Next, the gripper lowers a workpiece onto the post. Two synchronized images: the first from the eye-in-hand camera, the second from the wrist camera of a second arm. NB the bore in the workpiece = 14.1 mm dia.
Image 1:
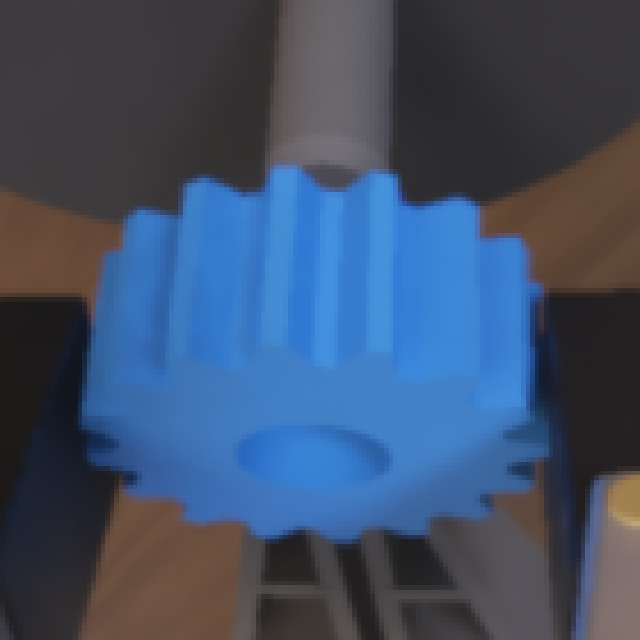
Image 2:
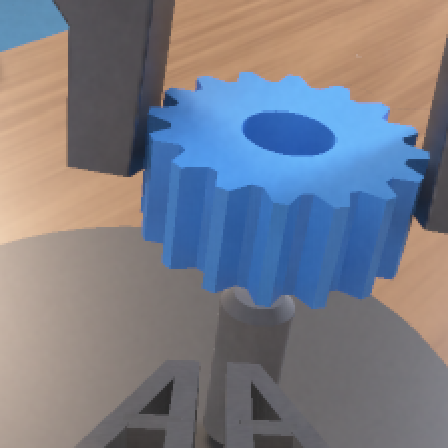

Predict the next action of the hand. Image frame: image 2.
It's lined up and straight, so guide it straight on.
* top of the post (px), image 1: (325, 188)
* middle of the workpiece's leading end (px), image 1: (320, 297)
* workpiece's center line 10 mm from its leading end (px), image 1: (316, 391)
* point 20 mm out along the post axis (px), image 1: (316, 365)
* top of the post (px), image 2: (259, 293)
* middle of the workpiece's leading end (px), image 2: (271, 229)
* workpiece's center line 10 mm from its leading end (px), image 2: (281, 173)
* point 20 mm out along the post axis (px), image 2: (278, 188)
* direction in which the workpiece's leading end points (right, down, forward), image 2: [-0.12, 0.77, 0.62]
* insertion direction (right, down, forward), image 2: [-0.12, 0.77, 0.62]
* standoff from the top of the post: 13 mm
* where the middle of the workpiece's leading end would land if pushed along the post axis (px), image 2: (260, 294)
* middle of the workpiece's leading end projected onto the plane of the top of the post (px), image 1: (326, 189)
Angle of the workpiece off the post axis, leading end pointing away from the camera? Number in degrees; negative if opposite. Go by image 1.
0
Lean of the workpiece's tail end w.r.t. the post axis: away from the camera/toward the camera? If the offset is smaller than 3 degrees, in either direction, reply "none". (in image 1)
none
